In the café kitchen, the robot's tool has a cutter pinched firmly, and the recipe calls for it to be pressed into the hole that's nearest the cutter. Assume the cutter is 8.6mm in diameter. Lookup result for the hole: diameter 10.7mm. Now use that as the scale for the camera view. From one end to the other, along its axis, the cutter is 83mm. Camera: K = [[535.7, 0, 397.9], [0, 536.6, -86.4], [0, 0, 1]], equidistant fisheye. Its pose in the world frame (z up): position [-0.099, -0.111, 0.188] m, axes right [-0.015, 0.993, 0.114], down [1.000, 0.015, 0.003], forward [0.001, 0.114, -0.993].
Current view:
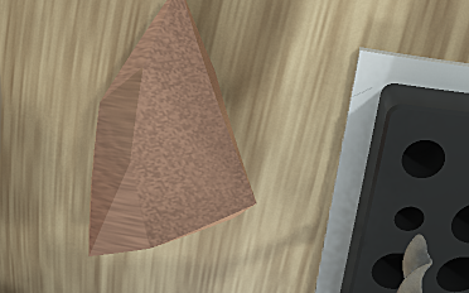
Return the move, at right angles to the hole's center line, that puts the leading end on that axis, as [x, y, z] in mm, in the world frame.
[6.8, 0.3, 0.0]

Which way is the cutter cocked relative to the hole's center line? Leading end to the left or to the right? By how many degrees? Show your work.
Leading end at (420, 245)
20 mm back along its center line: (414, 281)
If it were straight, that would be at (431, 284)
The difference has a component of 15.2 px to the left
At about 3.69 px/mm, that's 15.2 / 3.69 = 4.1 mm
Its back end leans asin(4.1 / 20) = 12° that way, so its leading end points to the right
=> right, 12°

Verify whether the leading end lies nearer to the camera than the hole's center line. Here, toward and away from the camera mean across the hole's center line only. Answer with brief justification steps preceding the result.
Leading end at (420, 245), hole at (409, 219)
Gap along the axis ≈ 26.6 mm
Pushed straight in, it lands at (408, 203)
Its miss has a component of 15.4 px nearer to the camera
Scale that way ≈ 2.3 px/mm
Offset = 15.4 / 2.3 = 6.7 mm
=> yes

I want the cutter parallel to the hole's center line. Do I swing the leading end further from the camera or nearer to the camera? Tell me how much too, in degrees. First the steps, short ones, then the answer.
Leading end at (420, 245)
20 mm back along its center line: (414, 281)
If it were straight, that would be at (431, 284)
The difference has a component of 5.9 px nearer to the camera
At about 2.6 px/mm, that's 5.9 / 2.6 = 2.3 mm
Its back end leans asin(2.3 / 20) = 7° that way, so its leading end points further from the camera
=> nearer, 7°

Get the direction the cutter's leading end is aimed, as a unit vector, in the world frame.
[0.06, 0.23, -0.97]

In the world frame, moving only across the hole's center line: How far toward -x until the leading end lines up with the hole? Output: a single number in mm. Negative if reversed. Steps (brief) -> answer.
Move to the right ≈ -1.3 mm, along [-0.23, 0.97, 0.00]
Move further from the camera ≈ 6.7 mm, along [0.97, 0.23, 0.00]
x: -1.3 × -0.23 + 6.7 × 0.97 = 6.8 mm
=> -6.8

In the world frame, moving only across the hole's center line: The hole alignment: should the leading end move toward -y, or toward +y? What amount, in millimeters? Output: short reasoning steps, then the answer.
Move to the right ≈ -1.3 mm, along [-0.23, 0.97, 0.00]
Move further from the camera ≈ 6.7 mm, along [0.97, 0.23, 0.00]
y: -1.3 × 0.97 + 6.7 × 0.23 = 0.3 mm
=> +y, 0.3 mm

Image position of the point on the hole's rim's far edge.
(412, 230)

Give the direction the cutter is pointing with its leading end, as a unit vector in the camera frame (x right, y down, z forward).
[0.11, 0.06, 0.99]

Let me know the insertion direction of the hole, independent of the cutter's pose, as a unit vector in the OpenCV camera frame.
[-0.11, 0.00, 0.99]

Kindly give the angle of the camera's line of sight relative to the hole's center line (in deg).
34°
